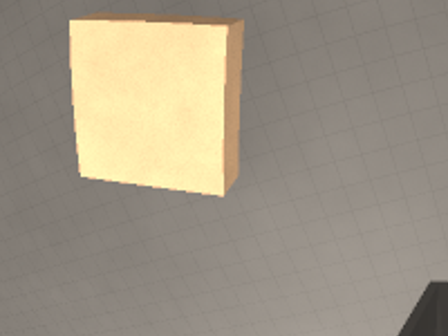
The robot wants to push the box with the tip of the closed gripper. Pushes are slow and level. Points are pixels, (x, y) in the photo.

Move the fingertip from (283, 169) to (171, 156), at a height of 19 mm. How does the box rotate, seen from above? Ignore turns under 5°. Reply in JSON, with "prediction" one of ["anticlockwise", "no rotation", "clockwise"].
{"prediction": "clockwise"}
